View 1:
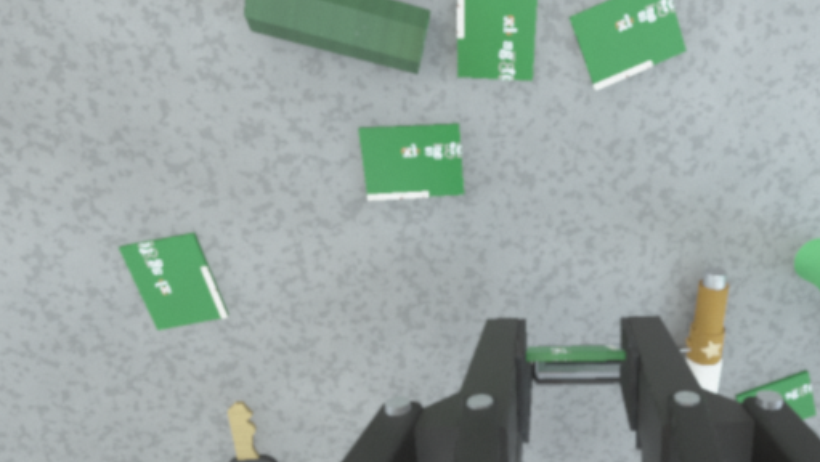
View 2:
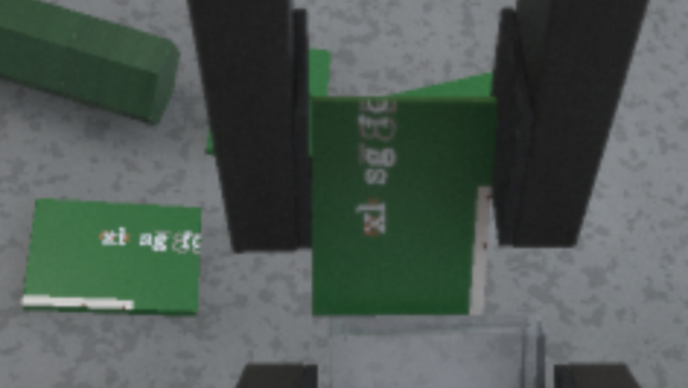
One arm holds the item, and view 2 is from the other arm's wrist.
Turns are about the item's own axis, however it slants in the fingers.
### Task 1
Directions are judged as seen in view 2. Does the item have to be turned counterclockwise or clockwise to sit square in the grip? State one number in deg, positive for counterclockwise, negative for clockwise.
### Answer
0.1
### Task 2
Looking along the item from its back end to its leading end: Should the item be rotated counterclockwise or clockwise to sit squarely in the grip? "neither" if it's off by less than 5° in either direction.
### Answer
neither
